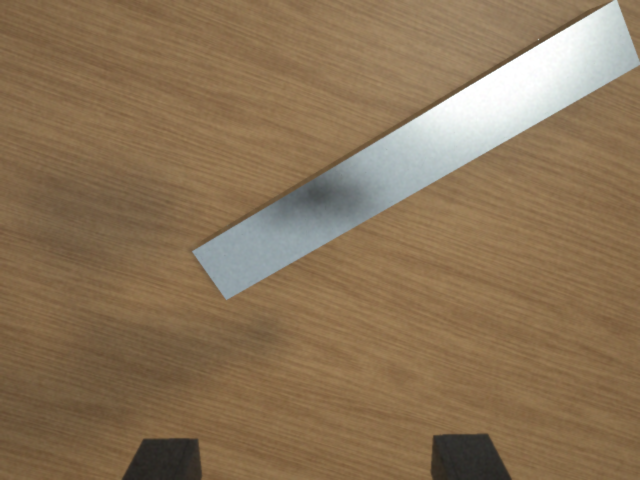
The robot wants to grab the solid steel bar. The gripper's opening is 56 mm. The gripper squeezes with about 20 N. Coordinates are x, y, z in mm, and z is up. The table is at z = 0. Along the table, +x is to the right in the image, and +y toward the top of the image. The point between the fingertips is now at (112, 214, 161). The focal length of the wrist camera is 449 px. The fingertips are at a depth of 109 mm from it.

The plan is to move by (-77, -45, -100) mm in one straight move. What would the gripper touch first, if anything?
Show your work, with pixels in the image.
Path of the gripper's tip: (316, 454) to (158, 381)
Height above the table: 161 mm to 61 mm
Nothing is in the way.
Answer: Nothing
